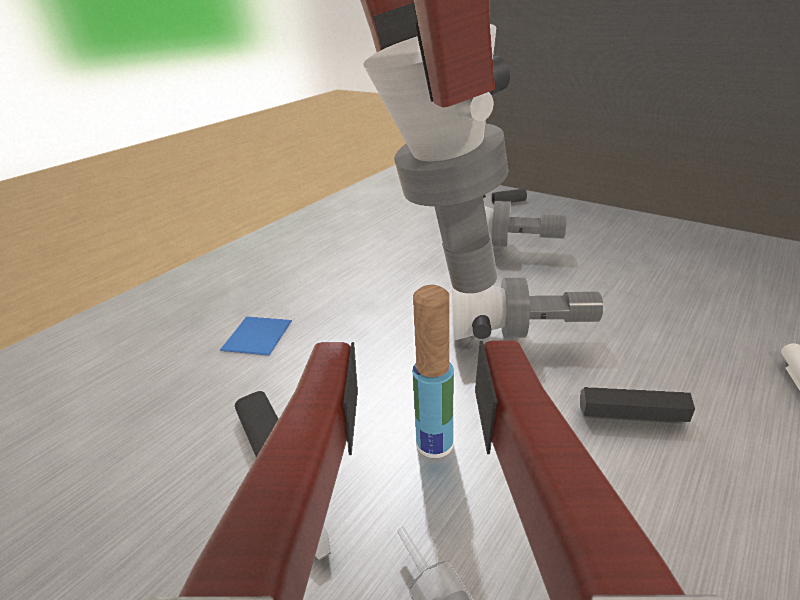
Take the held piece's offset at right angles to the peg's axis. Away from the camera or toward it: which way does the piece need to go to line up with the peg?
toward
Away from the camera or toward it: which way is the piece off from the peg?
away
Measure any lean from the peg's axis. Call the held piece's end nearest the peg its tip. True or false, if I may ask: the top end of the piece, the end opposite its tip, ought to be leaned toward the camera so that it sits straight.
False
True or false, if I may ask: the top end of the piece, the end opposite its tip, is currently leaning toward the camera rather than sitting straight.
True
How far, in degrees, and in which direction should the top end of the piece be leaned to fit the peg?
11° to the right
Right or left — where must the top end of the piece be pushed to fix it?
It must be pushed to the right.
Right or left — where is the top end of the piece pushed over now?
It is pushed over to the left.
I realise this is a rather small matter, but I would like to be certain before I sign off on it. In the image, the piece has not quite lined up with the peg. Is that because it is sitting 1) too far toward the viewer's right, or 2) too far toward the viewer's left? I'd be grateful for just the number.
1
